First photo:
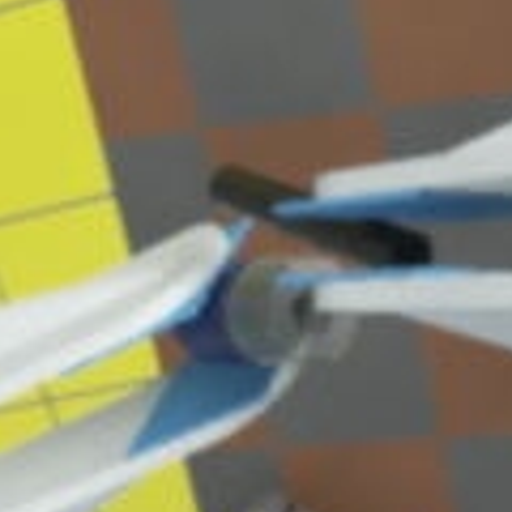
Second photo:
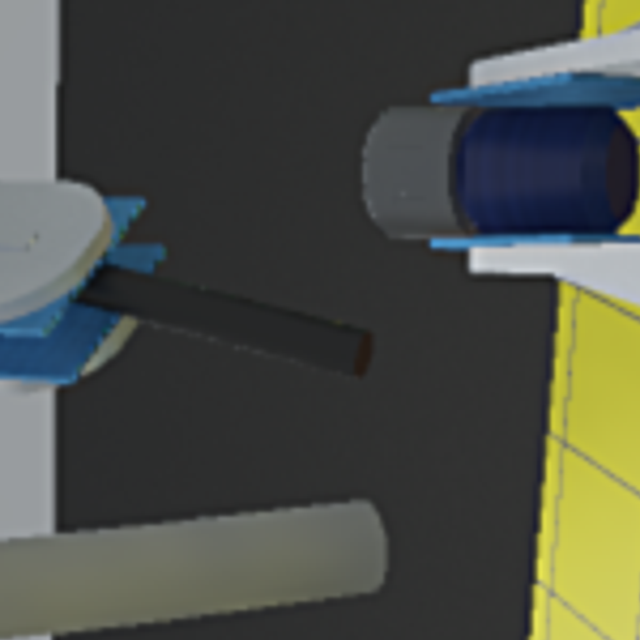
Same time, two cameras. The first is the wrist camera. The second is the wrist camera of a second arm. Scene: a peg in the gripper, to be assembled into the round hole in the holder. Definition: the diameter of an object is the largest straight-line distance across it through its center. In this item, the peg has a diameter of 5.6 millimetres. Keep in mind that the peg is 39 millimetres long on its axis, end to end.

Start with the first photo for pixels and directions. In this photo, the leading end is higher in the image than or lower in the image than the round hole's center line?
higher

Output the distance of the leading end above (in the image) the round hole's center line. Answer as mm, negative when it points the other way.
16.1

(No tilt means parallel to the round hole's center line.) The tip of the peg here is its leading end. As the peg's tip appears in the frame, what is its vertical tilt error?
Tip tilted up

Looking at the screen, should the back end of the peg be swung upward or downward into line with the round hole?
upward

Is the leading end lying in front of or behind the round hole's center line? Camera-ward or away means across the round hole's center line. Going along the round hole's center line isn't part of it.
in front

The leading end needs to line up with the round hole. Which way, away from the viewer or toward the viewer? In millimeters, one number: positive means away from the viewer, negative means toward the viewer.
12.3
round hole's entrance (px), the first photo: (313, 310)
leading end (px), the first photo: (228, 187)
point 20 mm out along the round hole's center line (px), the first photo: (405, 307)
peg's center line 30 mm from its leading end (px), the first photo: (365, 239)
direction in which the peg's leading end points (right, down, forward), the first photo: [-0.51, -0.27, 0.82]
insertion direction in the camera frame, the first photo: [-0.51, -0.01, 0.86]
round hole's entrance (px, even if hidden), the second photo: (392, 173)
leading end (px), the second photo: (364, 355)
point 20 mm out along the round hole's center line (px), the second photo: (240, 173)
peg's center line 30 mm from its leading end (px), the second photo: (127, 292)
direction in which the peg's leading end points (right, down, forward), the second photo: [0.92, 0.23, -0.31]
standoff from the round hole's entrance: 2.6 mm
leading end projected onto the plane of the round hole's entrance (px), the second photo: (384, 356)
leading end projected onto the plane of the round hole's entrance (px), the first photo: (218, 188)
